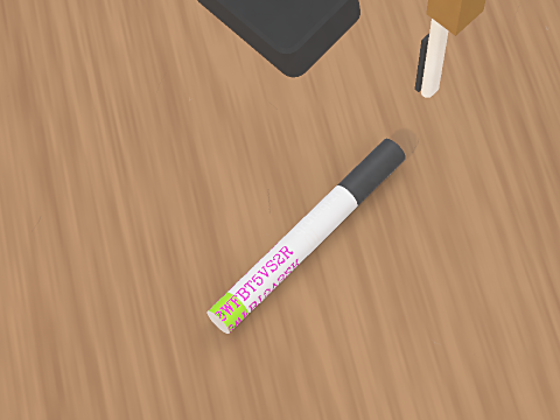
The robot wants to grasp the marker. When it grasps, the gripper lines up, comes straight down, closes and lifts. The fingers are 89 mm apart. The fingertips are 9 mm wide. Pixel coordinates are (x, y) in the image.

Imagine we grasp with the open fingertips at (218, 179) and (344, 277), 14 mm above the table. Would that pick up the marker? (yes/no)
no
